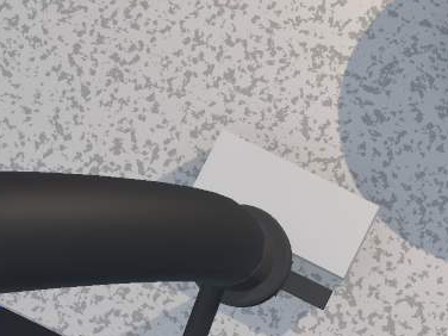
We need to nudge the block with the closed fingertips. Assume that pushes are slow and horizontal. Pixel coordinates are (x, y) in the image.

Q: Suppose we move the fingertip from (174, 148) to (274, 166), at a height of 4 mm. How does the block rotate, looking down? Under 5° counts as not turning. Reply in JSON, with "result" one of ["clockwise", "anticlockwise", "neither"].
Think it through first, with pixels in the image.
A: In the image, it goes mostly right.
The center of mass is at (284, 206).
The push's line passes above the center of mass.
Pushing right, above the center of mass, turns it clockwise.
Answer: {"result": "clockwise"}
